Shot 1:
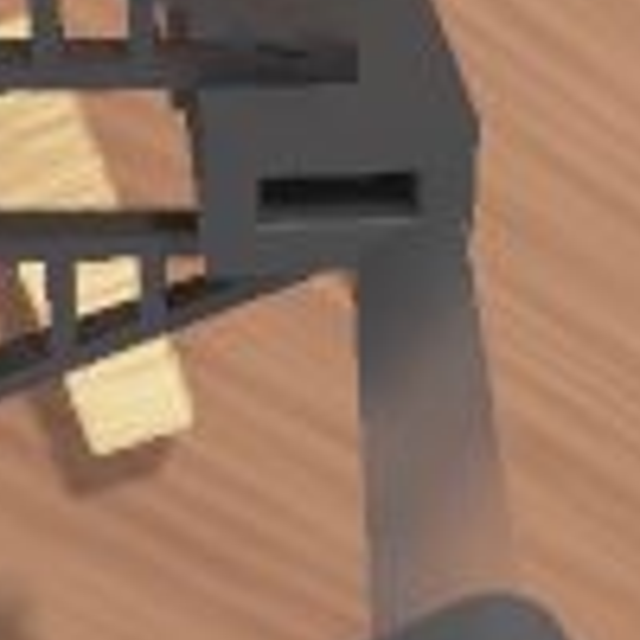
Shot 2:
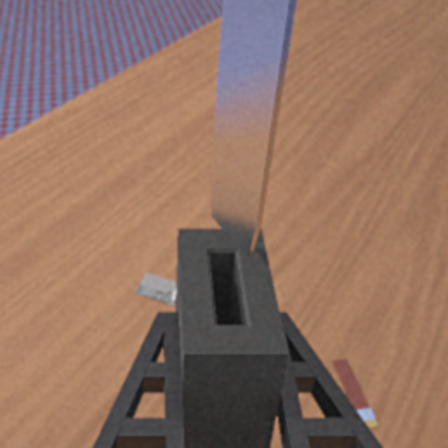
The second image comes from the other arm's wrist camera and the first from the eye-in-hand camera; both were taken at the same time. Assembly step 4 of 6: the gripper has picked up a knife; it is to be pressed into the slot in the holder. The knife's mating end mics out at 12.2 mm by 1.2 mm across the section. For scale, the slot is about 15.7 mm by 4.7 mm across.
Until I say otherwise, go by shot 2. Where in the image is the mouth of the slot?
[227, 284]
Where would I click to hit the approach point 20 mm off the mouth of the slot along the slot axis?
[235, 192]
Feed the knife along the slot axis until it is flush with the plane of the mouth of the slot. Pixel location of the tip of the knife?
[228, 257]
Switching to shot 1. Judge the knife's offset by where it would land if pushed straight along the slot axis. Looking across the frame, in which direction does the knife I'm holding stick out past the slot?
To the right.
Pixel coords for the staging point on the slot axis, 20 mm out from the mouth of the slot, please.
[363, 294]
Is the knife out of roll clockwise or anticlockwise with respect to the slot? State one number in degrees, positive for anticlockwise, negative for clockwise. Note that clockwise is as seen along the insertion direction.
32
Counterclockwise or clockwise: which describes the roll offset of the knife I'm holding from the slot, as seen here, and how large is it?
Counterclockwise, 32°.
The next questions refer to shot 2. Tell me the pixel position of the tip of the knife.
[230, 235]
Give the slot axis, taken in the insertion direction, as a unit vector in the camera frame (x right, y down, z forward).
[0.00, 0.84, 0.54]
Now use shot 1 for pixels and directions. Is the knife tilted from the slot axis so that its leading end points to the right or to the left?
Right
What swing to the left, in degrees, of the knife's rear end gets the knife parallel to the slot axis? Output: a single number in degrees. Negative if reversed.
-5
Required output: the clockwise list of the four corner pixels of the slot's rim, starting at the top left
[260, 180], [421, 175], [419, 219], [260, 225]
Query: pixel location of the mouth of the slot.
[340, 200]
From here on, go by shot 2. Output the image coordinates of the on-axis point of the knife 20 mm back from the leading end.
[240, 147]
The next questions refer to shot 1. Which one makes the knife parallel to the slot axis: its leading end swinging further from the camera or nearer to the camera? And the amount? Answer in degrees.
Nearer, 1°
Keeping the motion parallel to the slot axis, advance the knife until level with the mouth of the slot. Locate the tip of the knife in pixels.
[401, 206]
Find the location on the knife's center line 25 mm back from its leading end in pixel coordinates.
[421, 355]
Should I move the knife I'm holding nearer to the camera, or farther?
I should move it nearer.
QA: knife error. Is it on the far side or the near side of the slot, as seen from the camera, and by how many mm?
Far side, 3 mm
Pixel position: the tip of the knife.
[408, 230]
